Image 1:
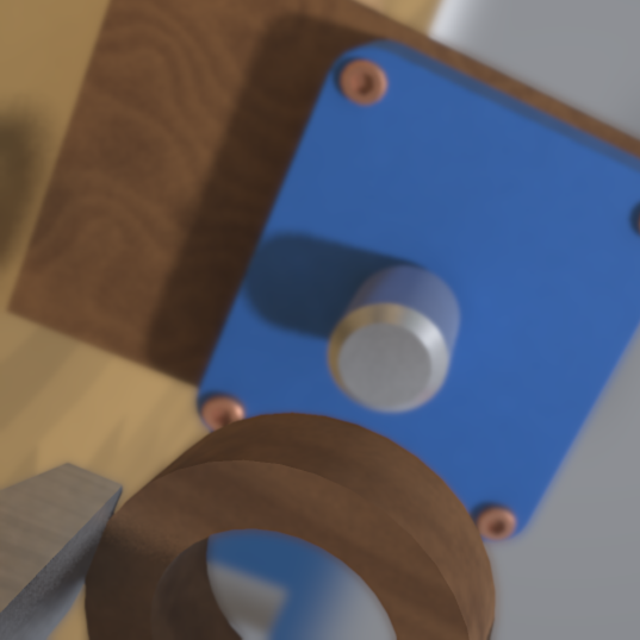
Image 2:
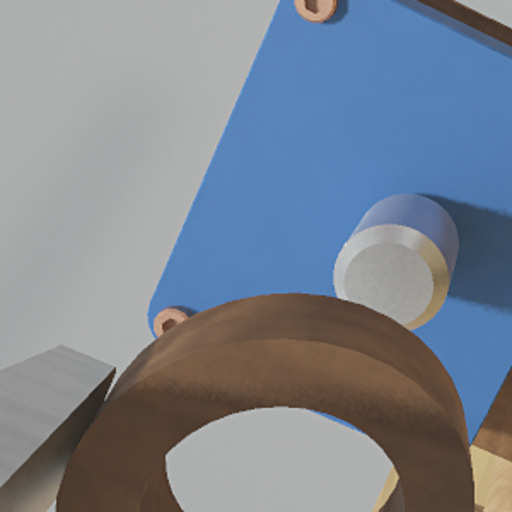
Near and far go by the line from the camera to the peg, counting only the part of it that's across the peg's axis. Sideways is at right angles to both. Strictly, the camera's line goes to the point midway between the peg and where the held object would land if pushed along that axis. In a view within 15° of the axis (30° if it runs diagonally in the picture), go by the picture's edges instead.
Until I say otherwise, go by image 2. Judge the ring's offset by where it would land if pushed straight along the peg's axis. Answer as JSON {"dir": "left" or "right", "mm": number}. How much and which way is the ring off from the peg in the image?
{"dir": "left", "mm": 1.9}
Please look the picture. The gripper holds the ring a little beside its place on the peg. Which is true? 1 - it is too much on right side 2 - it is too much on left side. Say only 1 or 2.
2
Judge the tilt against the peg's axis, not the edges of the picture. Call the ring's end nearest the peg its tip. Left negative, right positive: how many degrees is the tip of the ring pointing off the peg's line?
-10°
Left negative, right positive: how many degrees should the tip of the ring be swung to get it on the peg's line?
10°
